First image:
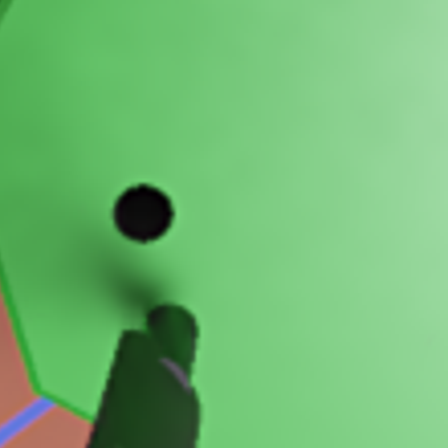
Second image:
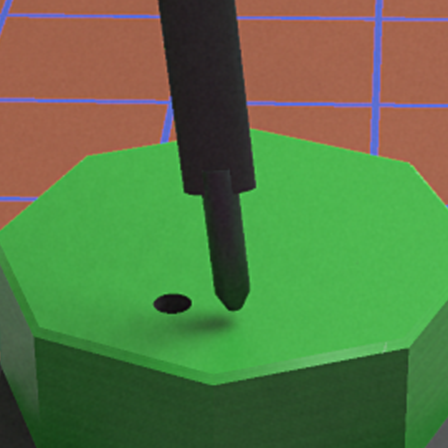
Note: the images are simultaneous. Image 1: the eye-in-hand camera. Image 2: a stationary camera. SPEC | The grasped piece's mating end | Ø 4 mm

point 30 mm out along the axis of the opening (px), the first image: (142, 348)
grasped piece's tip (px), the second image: (234, 306)
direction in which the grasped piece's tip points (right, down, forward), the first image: [0.09, -0.05, 0.99]
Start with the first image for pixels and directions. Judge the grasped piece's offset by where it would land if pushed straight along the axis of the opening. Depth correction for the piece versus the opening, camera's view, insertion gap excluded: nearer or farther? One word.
nearer
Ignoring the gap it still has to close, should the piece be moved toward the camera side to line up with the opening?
Yes
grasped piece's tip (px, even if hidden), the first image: (171, 324)
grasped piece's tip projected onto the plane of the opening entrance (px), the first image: (171, 316)
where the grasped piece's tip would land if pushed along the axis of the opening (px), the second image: (234, 320)
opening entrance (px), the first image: (143, 213)
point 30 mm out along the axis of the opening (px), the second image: (164, 54)
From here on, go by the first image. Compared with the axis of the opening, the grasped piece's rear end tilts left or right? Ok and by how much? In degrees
3° left
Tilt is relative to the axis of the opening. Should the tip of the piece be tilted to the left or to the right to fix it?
The tip should be tilted to the left.
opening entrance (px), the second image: (172, 303)
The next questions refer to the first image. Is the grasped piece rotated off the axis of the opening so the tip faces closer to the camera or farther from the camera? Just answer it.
farther
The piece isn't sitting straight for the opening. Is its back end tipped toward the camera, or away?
Toward
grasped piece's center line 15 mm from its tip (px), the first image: (160, 378)
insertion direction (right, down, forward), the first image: [0.02, -0.13, 0.99]
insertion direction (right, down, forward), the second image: [0.04, 0.81, 0.58]
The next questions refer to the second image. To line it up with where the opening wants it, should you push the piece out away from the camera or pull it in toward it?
Push out
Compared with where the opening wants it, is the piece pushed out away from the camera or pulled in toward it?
Pulled in
